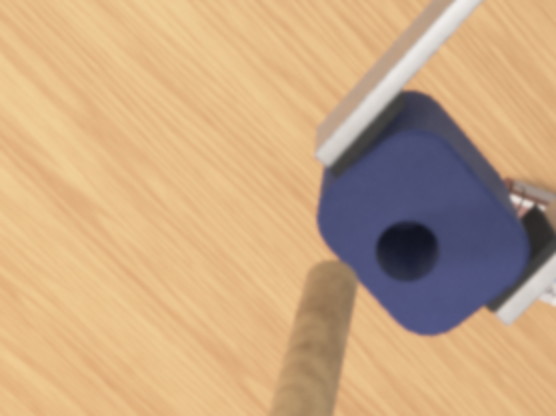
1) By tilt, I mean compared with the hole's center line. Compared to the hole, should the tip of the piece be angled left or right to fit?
Left.
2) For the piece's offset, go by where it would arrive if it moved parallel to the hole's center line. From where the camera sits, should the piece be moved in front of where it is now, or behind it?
in front
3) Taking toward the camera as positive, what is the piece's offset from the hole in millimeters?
-2 mm
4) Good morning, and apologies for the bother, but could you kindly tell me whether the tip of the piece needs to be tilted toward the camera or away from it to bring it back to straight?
Away
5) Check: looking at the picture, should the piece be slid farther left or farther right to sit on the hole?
Farther right
